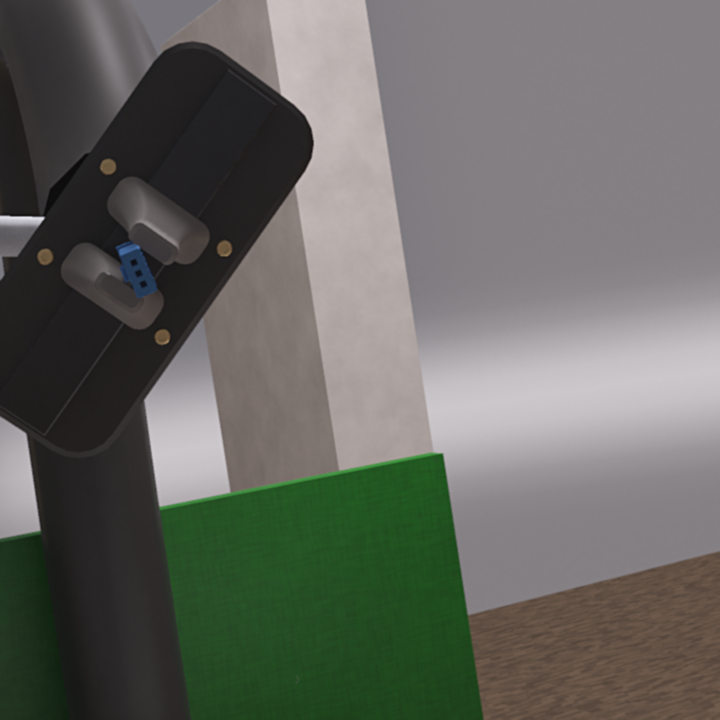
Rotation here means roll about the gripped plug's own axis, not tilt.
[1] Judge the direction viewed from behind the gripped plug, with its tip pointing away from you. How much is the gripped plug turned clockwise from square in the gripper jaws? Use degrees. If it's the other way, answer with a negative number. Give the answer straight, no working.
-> -32
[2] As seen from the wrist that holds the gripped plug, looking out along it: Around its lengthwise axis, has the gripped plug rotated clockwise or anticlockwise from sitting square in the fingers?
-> anticlockwise
